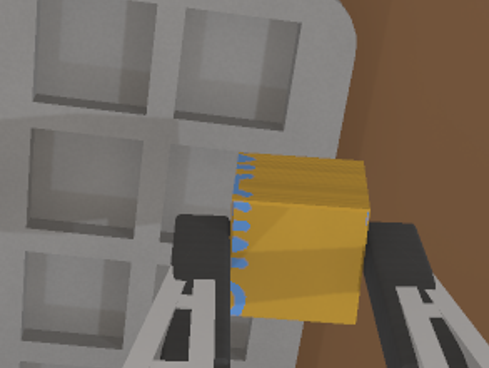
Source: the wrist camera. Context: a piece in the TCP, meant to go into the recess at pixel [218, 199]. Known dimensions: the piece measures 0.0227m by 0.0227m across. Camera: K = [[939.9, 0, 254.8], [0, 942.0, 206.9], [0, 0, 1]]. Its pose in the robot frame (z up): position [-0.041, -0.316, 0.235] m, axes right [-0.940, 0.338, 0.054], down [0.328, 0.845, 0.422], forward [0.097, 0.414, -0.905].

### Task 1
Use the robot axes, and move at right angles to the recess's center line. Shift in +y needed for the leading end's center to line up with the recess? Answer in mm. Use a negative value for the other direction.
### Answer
4

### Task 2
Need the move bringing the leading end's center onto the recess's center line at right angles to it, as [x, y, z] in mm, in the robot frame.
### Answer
[16.7, 4.2, 0.0]

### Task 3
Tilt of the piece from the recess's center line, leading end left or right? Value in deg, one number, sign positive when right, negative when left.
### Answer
5.9

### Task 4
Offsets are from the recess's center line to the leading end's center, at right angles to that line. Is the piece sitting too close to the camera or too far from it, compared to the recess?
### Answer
Too close

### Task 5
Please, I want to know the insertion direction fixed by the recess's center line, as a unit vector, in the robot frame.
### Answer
[0.00, 0.00, -1.00]

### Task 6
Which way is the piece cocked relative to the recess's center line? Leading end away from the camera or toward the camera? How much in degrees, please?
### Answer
toward, 1.5°

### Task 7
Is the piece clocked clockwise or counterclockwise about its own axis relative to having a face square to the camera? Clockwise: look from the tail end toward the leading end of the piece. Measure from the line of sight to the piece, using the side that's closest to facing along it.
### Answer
clockwise

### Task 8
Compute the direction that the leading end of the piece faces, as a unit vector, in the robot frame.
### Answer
[-0.11, 0.00, -0.99]

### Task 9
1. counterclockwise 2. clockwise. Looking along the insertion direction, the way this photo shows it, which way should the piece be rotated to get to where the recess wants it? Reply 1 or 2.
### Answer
2

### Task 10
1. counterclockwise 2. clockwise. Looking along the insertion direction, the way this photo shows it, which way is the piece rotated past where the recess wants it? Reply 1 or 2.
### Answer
1
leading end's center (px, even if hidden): (296,210)
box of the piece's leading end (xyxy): [235, 153, 360, 264]
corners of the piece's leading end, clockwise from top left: (241,153), (360,161), (348,264), (235,256)
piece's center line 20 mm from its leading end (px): (295,265)
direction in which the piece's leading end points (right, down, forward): [0.04, -0.46, 0.89]
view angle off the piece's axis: 27.3°
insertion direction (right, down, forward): [-0.05, -0.42, 0.91]
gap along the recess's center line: 27 mm
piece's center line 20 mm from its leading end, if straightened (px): (307,261)
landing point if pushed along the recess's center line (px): (284,157)
